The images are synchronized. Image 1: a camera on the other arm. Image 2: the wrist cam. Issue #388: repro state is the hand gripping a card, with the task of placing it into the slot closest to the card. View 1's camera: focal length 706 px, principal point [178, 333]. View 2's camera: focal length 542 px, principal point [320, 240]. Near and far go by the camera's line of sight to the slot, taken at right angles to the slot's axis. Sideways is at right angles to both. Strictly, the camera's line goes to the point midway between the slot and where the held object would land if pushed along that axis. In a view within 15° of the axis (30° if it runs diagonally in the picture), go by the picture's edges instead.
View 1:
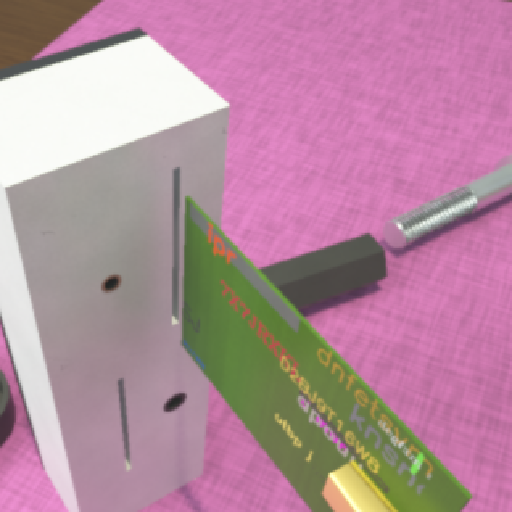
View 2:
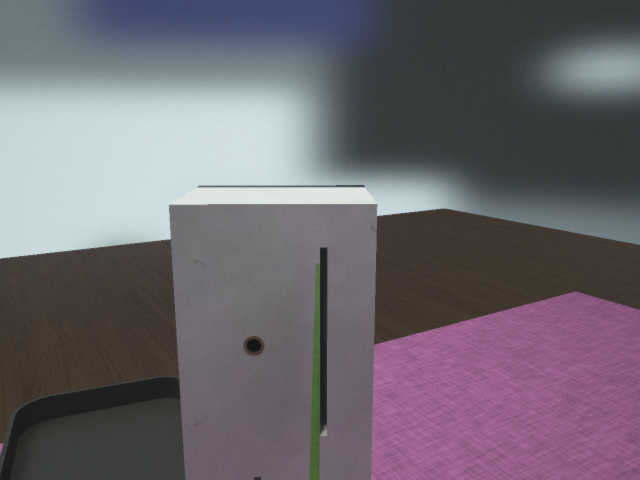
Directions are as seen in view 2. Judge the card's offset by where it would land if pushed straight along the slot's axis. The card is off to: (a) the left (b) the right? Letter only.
a
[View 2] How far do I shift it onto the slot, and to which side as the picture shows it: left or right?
2 mm to the right
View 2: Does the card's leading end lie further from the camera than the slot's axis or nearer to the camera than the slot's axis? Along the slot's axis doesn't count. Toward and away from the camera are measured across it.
Further
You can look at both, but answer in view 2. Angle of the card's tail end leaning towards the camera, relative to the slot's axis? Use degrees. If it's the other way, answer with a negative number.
0
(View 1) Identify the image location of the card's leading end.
[184, 278]
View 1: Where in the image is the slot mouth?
[176, 255]
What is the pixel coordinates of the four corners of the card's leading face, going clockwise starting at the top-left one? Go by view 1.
[184, 201], [187, 199], [183, 340], [181, 341]
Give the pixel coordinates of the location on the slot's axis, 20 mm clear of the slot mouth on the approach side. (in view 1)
[219, 304]
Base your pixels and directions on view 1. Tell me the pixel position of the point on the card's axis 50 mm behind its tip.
[306, 422]
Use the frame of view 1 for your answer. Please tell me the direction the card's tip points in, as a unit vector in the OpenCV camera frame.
[-0.53, -0.67, 0.53]
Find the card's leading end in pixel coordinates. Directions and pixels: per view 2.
[317, 362]
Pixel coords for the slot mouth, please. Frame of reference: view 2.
[323, 345]
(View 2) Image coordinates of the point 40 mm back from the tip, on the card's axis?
[316, 455]
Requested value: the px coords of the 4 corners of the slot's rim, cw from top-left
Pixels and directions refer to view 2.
[319, 248], [327, 248], [326, 434], [319, 434]
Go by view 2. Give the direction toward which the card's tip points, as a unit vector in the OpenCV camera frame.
[0.00, -0.22, 0.97]
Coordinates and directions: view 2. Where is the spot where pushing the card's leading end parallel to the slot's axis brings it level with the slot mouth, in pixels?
[317, 351]
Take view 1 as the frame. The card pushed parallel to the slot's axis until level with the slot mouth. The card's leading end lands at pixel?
[170, 262]
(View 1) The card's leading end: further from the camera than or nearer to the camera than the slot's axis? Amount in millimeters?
Further, 1 mm
